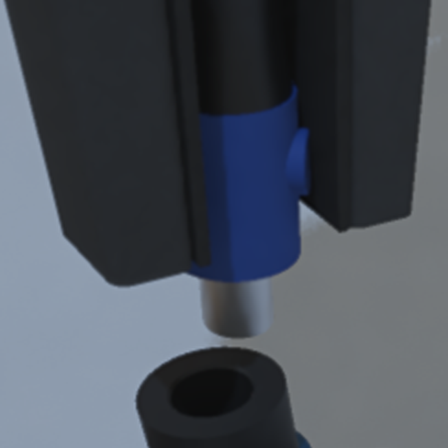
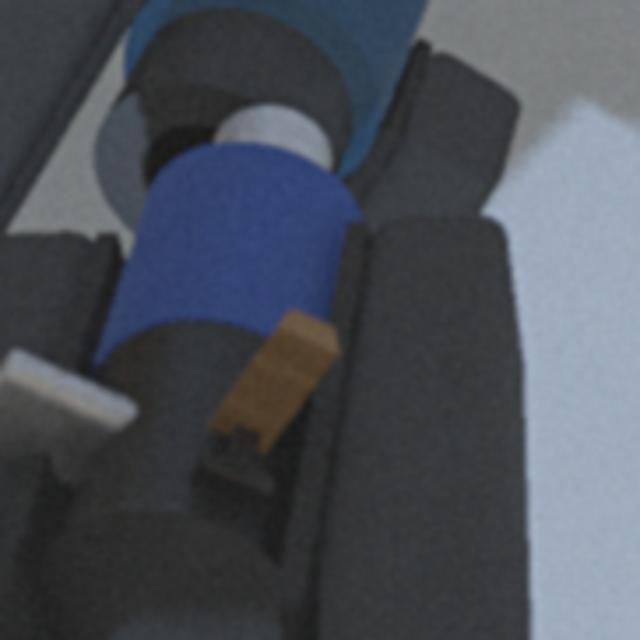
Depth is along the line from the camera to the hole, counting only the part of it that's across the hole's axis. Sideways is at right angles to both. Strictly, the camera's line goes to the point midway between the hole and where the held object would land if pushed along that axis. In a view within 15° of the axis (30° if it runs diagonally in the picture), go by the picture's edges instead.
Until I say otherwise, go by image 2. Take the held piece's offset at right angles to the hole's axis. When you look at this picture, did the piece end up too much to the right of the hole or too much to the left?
right

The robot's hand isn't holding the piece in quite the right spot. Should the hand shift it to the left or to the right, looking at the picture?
It should shift it to the left.

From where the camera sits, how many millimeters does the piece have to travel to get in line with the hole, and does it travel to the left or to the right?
3.1 mm, to the left

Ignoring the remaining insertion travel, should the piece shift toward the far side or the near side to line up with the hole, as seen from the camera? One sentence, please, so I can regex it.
It should shift toward the far side.

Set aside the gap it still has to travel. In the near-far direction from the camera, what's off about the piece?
It's too near the camera.

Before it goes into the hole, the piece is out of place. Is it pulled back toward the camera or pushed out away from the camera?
Pulled back

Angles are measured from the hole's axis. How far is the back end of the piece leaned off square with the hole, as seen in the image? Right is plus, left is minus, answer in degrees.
6°

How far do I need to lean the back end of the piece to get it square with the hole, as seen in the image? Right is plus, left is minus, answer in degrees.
-6°
